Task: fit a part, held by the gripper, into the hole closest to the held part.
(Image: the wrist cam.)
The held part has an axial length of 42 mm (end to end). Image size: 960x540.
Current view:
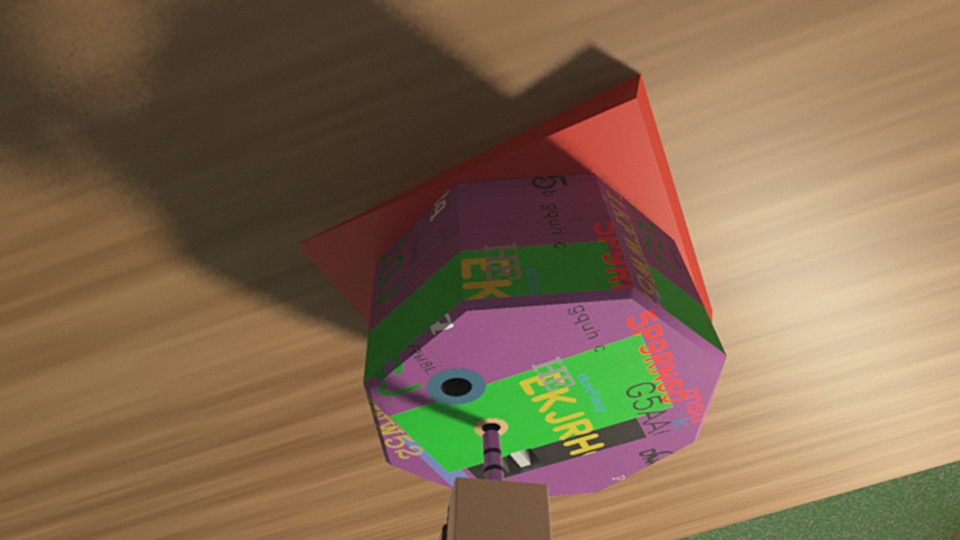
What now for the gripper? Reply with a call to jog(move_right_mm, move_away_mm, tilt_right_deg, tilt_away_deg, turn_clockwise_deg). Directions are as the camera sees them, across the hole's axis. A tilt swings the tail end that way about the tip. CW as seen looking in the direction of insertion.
jog(0.1, 0.1, 0, 0, 0)

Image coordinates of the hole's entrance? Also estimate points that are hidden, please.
(491, 427)

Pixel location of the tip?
(490, 433)

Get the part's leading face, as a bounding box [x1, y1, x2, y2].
[484, 429, 497, 436]

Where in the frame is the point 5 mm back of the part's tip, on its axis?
(492, 456)

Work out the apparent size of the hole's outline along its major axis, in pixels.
20

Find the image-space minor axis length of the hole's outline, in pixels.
11

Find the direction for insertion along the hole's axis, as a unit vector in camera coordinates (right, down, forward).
[-0.06, -0.68, 0.73]

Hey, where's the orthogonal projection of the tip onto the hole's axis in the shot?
(491, 433)

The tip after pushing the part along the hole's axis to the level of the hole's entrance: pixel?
(490, 427)

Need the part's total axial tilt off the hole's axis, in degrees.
0.2
